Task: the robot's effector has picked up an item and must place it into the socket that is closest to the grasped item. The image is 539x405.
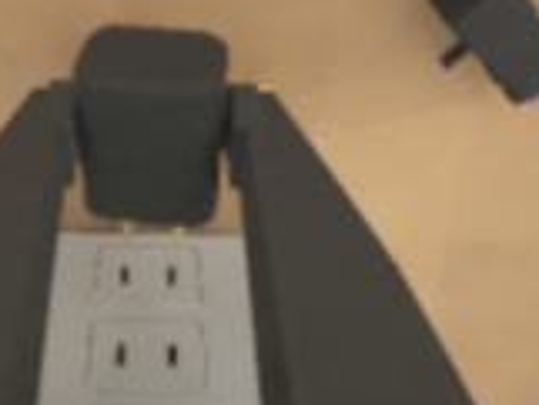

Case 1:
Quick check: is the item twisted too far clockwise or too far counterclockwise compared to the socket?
clockwise

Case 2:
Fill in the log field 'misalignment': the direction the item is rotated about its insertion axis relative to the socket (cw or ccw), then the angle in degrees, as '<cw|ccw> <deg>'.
cw 9

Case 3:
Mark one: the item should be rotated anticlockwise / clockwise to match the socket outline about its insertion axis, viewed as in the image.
anticlockwise

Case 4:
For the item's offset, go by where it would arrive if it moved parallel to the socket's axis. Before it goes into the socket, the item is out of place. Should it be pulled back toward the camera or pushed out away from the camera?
Pushed out

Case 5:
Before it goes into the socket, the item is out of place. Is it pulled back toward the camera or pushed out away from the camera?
Pulled back

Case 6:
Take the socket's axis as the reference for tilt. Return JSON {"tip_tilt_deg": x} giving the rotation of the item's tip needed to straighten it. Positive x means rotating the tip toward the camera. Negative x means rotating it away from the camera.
{"tip_tilt_deg": 3}

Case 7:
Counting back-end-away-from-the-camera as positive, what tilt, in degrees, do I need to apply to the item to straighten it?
3 degrees

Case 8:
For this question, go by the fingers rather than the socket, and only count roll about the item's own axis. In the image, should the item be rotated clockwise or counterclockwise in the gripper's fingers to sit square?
counterclockwise

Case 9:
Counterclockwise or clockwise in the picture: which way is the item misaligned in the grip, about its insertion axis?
clockwise

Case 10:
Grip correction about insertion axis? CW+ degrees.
-9°

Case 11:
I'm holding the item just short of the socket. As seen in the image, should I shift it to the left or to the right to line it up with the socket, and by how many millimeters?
To the left, 1.5 mm

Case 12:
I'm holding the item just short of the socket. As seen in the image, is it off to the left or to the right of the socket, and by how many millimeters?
To the right, 1.5 mm
